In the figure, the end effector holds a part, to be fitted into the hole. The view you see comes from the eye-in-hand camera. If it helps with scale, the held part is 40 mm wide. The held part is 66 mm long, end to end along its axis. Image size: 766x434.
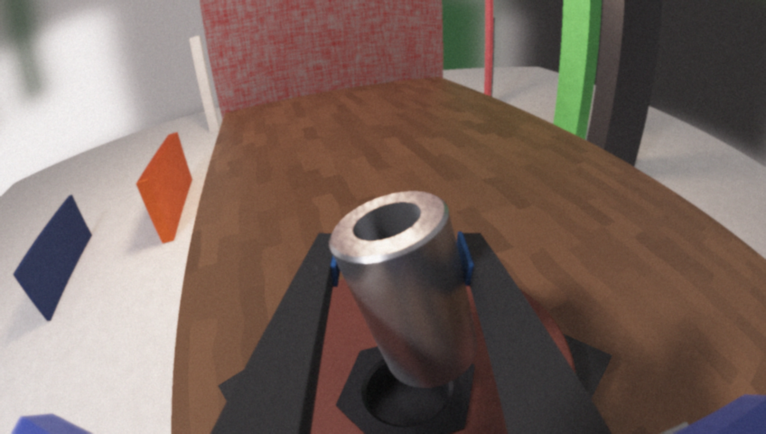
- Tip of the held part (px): (431, 348)
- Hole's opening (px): (406, 386)
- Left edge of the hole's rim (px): (365, 391)
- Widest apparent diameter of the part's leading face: 92 px
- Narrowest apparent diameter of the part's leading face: 69 px
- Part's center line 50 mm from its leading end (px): (400, 260)
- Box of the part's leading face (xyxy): [387, 315, 477, 387]
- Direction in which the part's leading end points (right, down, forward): [0.30, 0.84, 0.45]
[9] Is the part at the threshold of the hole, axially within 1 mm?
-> No
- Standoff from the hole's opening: 0.0262 m
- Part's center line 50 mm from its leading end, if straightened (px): (423, 257)
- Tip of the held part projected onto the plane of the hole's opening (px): (434, 380)
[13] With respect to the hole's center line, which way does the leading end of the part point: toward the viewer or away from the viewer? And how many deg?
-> Toward, 1.0°
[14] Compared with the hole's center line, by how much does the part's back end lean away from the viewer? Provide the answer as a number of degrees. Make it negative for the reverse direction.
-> 1.0
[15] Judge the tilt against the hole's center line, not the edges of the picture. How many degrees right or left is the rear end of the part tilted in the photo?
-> 9.0° left.
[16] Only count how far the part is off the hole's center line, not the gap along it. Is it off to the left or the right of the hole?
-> right
